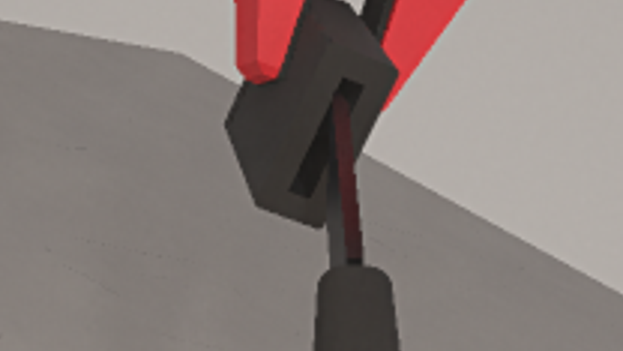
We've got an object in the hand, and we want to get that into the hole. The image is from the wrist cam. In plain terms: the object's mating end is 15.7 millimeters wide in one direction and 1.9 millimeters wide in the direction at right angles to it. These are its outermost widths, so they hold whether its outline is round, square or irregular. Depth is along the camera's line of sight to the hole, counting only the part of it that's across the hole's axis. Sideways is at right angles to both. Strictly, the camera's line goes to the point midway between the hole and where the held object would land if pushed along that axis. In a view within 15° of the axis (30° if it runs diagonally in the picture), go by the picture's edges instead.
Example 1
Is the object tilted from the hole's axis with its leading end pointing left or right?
right
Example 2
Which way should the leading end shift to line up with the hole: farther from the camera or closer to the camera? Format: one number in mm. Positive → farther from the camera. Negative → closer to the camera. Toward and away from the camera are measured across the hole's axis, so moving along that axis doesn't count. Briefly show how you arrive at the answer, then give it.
Leading end at (334, 128), hole at (326, 139)
Gap along the axis ≈ 1.0 mm
Pushed straight in, it lands at (332, 126)
Its miss has a component of 8.1 px closer to the camera
Scale that way ≈ 6.96 px/mm
Offset = 8.1 / 6.96 = 1.2 mm
Answer: 1.2
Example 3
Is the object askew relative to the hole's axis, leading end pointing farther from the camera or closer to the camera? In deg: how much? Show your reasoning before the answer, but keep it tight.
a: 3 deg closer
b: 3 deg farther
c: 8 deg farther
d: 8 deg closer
Leading end at (334, 128)
30 mm back along its center line: (344, 253)
If it were straight, that would be at (385, 220)
The difference has a component of 11.3 px farther from the camera
At about 7.65 px/mm, that's 11.3 / 7.65 = 1.5 mm
Its back end leans asin(1.5 / 30) = 3° that way, so its leading end points closer to the camera
Answer: a
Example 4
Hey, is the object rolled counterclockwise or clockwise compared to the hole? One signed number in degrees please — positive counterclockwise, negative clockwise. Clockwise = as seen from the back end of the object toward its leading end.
24
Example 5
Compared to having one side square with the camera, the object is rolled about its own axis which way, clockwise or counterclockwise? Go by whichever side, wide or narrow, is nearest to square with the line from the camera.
clockwise
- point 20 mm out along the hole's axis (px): (357, 198)
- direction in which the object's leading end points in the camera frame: [0.00, -0.63, 0.78]
